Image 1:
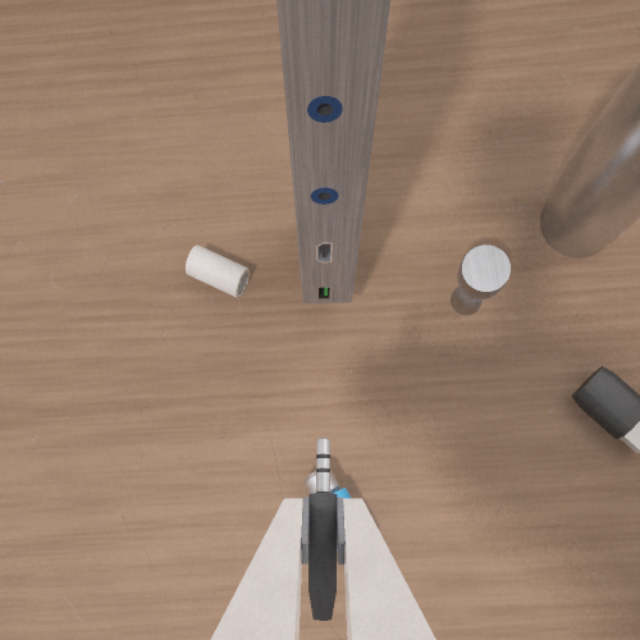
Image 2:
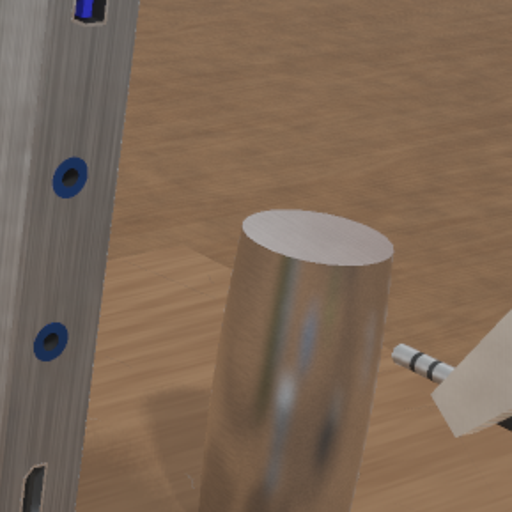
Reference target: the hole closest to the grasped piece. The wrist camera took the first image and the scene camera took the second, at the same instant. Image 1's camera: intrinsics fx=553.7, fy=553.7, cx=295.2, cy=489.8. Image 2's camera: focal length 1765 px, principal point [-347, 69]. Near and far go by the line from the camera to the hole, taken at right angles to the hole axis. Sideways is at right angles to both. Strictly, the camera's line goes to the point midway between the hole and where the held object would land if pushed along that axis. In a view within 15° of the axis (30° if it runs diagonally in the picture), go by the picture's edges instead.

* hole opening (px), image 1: [325, 109]
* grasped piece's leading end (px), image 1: [323, 438]
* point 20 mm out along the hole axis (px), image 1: [325, 183]
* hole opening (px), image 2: [70, 177]
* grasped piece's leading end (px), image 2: [397, 352]
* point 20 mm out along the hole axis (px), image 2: [134, 211]
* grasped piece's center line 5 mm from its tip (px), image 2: [421, 363]
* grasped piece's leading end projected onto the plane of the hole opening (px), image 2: [68, 176]
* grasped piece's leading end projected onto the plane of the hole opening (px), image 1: [323, 108]

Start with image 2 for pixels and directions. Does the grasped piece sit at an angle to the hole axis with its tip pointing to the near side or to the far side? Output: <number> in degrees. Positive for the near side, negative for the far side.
-2

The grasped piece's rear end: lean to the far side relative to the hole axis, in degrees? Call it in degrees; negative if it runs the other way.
-2
